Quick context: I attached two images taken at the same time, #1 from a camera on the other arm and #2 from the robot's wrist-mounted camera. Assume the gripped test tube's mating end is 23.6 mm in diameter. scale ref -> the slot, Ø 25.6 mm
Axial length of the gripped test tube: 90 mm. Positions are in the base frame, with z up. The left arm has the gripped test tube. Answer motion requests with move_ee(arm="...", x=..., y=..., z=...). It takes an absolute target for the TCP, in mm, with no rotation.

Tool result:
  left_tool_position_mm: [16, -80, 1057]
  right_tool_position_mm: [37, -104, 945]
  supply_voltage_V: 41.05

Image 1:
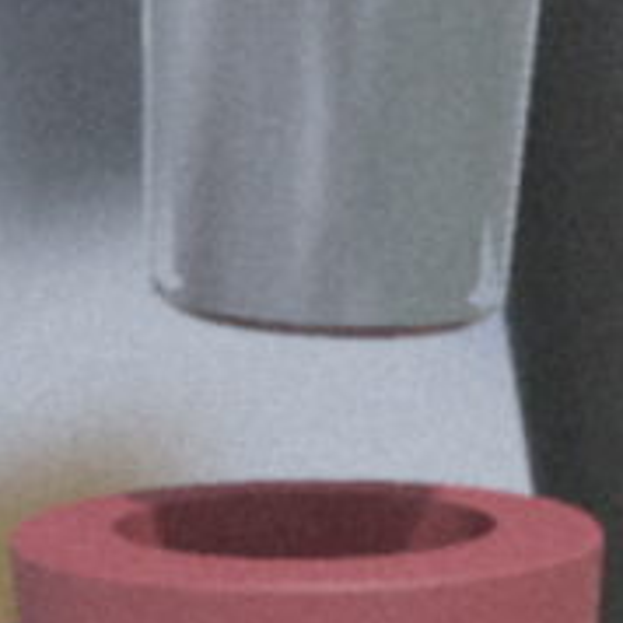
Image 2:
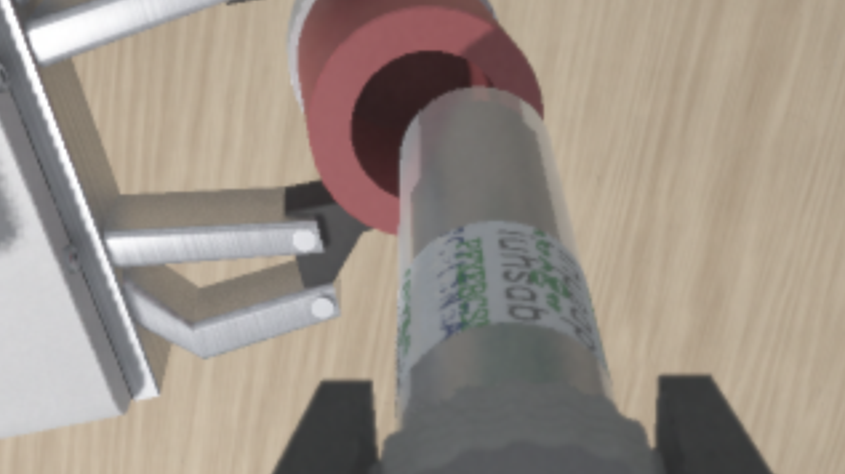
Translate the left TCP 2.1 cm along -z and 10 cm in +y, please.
move_ee(arm="left", x=16, y=20, z=1036)
